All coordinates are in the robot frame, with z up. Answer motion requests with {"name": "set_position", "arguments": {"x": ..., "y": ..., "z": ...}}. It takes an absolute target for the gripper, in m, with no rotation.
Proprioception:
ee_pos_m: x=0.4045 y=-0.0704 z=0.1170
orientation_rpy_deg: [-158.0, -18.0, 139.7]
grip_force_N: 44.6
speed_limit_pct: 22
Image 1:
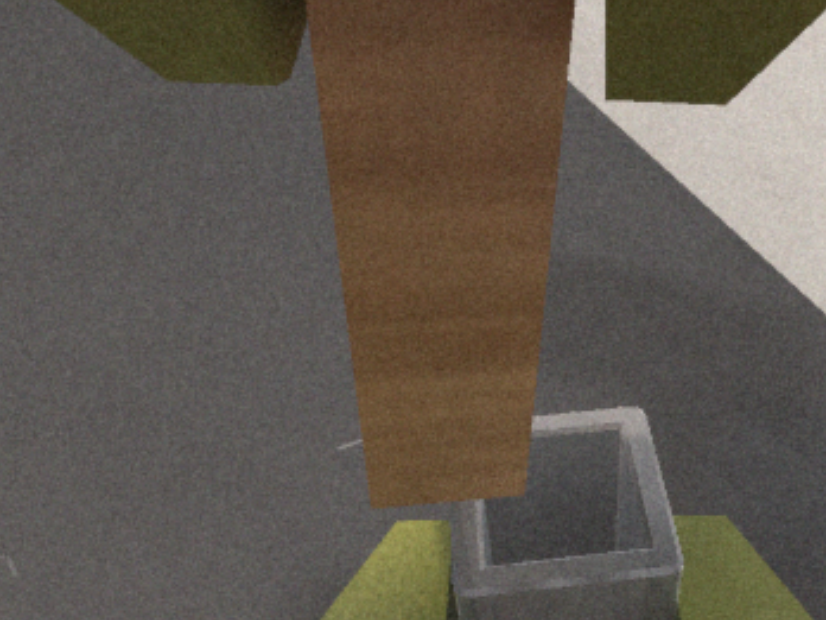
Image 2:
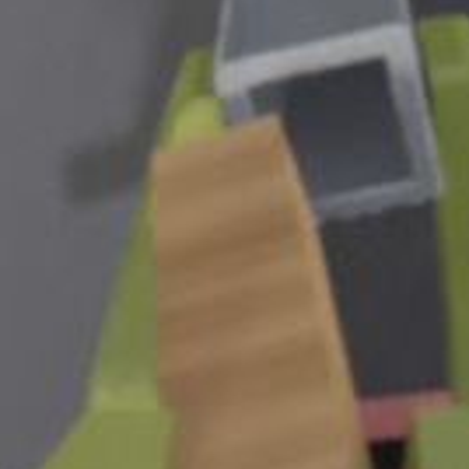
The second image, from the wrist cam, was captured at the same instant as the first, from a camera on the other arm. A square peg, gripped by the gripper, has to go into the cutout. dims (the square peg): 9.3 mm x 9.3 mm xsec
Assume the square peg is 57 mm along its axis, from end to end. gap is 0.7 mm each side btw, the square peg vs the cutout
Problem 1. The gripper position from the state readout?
x=0.4045 y=-0.0704 z=0.1170
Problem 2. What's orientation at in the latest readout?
[-158.0, -18.0, 139.7]
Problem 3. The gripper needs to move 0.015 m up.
{"name": "set_position", "arguments": {"x": 0.4045, "y": -0.0704, "z": 0.1320}}
